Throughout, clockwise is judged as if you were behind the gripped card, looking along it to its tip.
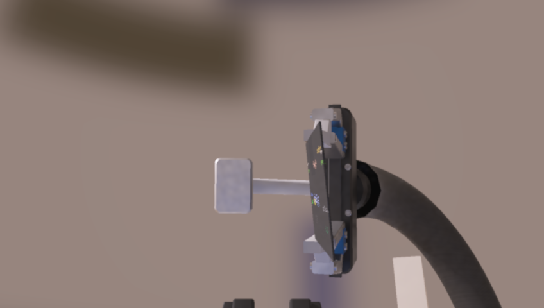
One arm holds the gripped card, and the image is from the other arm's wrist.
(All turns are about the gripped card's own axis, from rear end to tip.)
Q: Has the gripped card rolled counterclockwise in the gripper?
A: No
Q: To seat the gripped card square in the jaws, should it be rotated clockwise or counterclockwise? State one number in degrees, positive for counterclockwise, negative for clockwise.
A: +5.7
